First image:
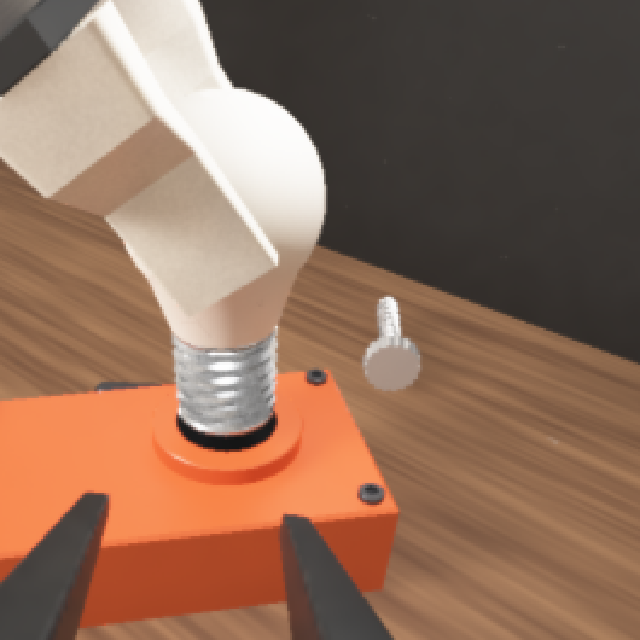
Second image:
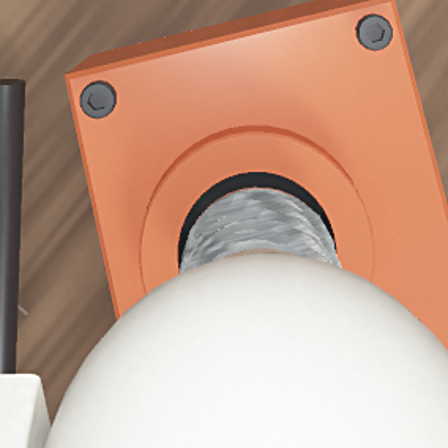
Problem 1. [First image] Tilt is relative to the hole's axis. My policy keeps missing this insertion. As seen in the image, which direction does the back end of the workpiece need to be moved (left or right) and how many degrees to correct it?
Right, 2.2 degrees

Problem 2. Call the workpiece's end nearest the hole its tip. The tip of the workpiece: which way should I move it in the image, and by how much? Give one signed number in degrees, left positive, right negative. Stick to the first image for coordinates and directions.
2.2°
